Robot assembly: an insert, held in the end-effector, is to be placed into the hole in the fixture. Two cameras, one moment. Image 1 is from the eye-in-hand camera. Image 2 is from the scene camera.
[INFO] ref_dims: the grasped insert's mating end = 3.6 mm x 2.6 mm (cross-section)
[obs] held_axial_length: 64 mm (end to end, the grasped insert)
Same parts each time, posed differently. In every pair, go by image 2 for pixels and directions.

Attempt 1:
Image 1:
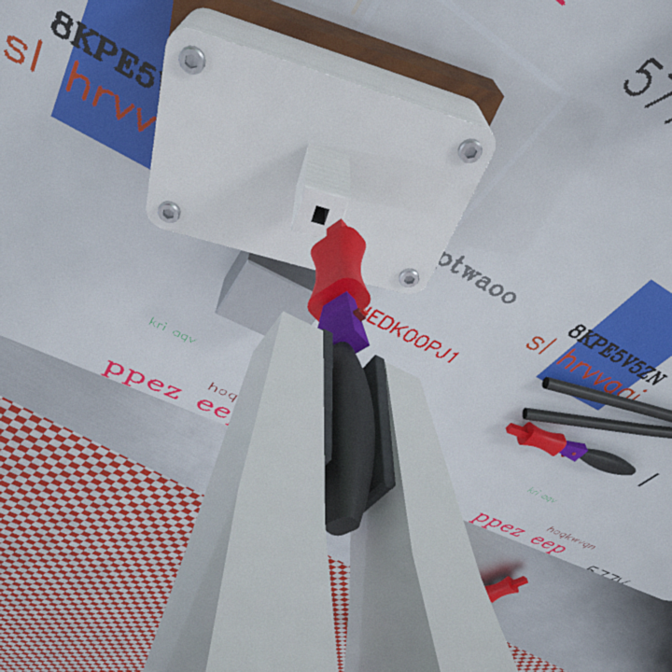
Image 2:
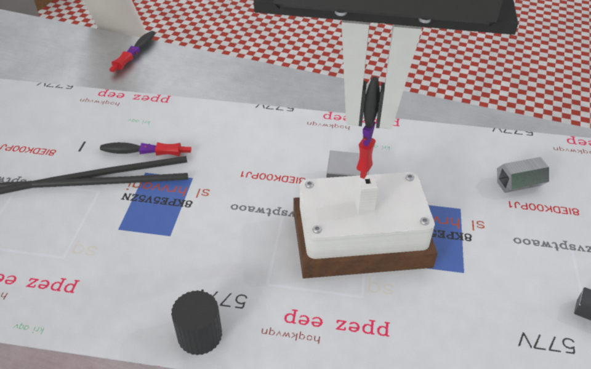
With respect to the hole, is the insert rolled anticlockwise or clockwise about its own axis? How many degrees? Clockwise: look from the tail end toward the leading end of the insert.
clockwise, 34°

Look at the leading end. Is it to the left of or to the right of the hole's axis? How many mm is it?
left, 2.8 mm

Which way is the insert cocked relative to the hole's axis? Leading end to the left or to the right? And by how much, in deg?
0°

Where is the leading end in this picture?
(363, 176)

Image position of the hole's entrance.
(367, 181)

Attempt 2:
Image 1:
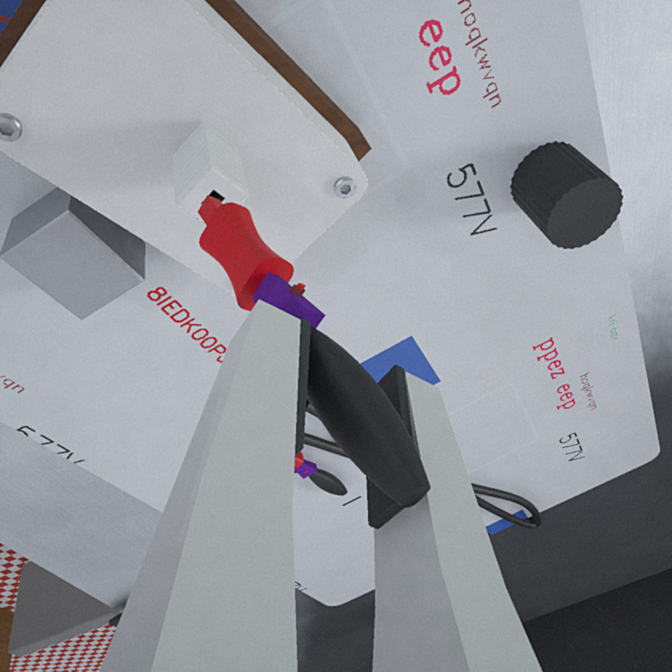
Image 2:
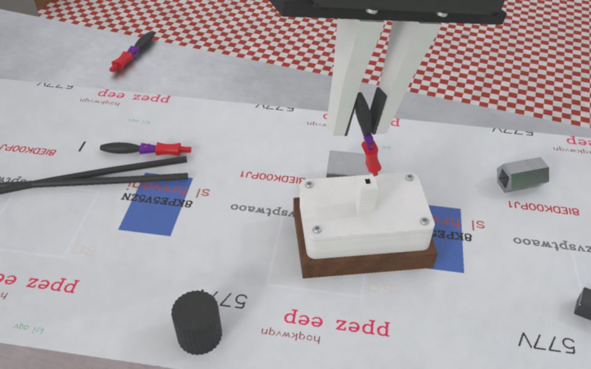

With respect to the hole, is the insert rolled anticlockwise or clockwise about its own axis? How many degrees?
anticlockwise, 9°

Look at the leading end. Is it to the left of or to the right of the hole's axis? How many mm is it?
right, 3.2 mm

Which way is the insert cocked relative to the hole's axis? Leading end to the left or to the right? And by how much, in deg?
right, 11°

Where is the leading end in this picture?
(374, 173)

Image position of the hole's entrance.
(367, 181)

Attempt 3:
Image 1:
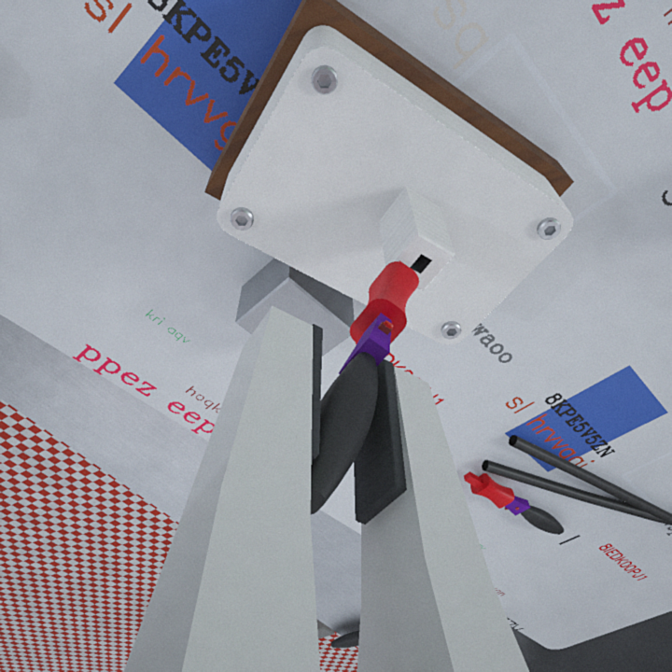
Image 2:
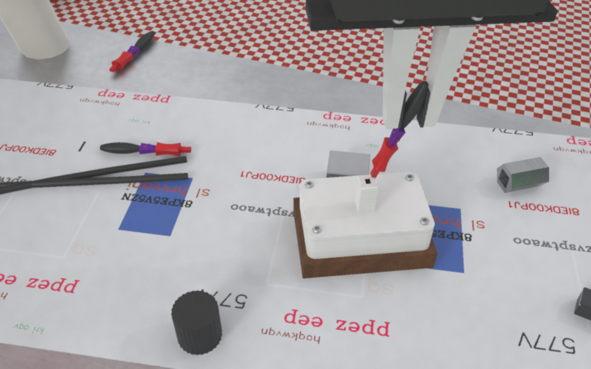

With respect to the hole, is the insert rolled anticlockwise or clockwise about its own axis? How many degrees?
0°

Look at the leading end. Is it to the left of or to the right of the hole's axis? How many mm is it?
right, 2.3 mm

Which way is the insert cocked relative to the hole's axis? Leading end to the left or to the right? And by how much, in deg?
left, 17°

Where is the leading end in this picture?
(372, 175)

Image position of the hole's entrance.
(367, 181)

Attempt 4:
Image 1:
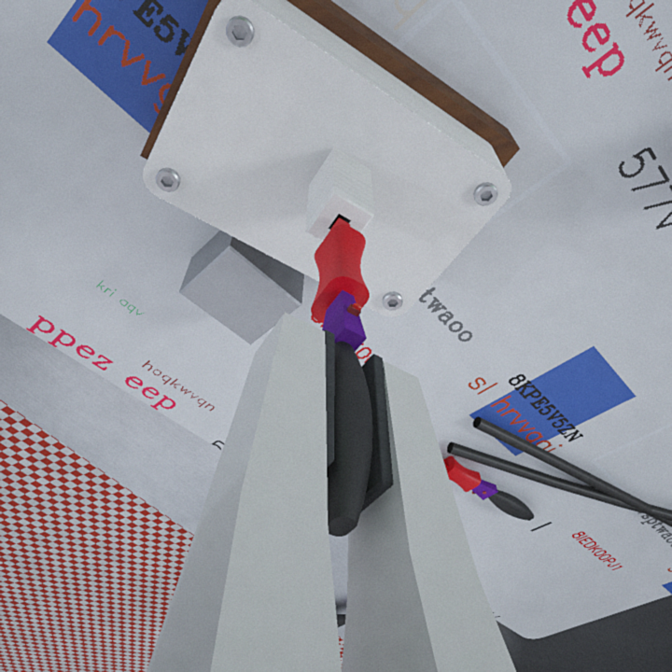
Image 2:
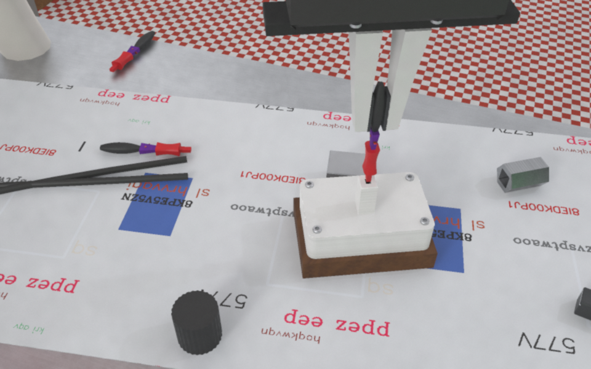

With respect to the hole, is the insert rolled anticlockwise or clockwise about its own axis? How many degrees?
0°

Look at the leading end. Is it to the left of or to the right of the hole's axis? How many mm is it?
0.0 mm

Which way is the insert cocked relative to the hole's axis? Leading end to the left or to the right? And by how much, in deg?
0°

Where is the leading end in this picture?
(368, 179)

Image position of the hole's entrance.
(367, 181)
